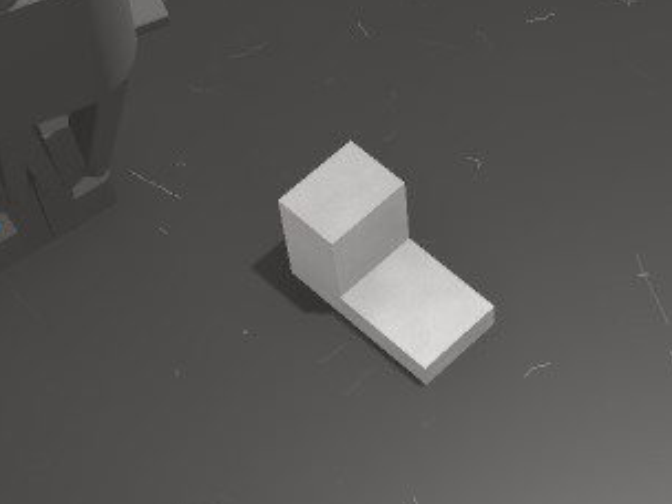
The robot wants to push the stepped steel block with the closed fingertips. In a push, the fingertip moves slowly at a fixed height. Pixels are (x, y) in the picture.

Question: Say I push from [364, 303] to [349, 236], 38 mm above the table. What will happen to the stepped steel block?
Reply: It slides, and turns clockwise by about 20° (seen from above).

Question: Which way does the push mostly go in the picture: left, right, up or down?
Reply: up
